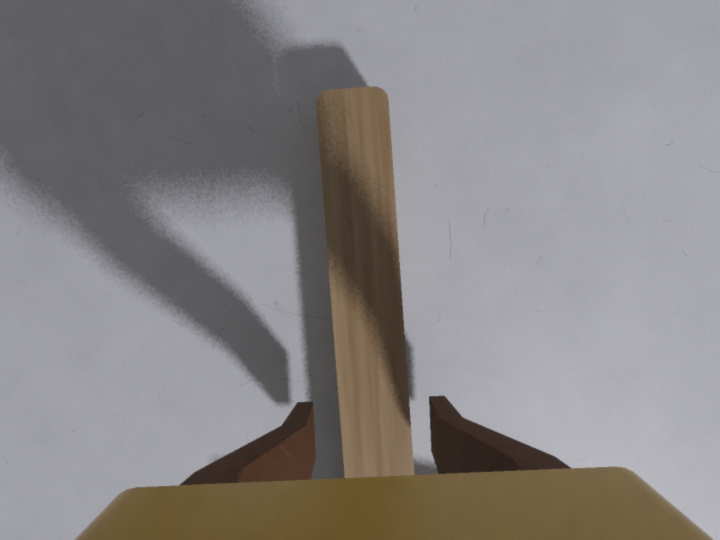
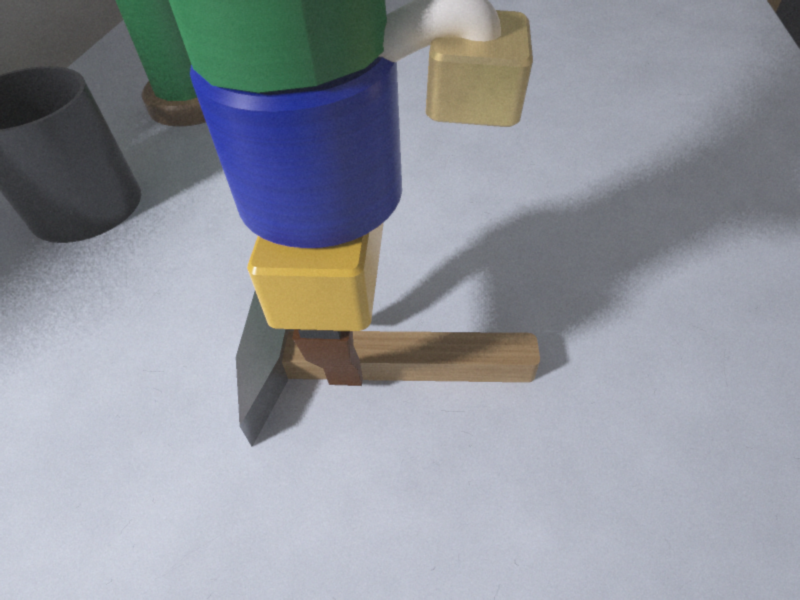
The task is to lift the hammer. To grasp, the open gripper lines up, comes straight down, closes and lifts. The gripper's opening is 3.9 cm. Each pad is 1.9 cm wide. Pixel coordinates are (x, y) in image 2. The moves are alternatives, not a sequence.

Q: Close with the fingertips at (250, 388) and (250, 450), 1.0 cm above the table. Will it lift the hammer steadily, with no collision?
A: No.

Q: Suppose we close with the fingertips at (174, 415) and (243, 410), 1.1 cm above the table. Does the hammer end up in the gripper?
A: No

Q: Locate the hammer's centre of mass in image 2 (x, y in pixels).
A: (280, 347)

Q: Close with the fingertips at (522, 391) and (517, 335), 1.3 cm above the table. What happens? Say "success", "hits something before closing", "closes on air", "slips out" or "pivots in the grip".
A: pivots in the grip

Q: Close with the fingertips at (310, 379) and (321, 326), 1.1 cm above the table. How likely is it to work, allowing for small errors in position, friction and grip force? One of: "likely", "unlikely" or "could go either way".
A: likely
